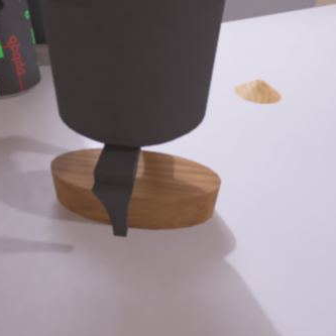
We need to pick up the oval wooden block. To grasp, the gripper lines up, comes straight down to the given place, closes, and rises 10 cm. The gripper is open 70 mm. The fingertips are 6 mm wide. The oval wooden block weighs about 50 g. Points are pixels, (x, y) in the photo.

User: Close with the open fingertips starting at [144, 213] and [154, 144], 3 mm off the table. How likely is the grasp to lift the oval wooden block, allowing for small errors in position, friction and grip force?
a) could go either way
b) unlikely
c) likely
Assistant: b
